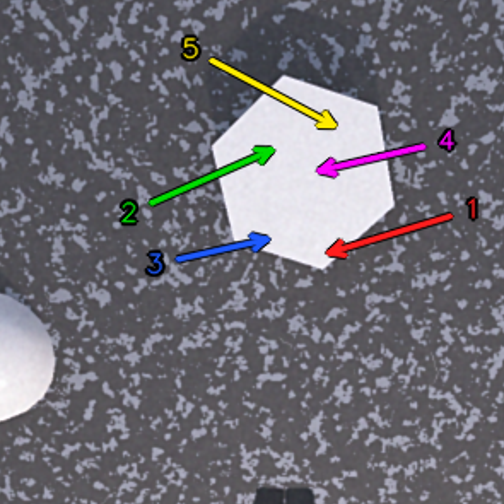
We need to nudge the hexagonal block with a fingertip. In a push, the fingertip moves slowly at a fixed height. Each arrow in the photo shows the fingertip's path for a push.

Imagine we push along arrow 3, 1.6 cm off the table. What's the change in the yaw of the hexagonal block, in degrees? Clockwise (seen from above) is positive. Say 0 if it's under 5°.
-15
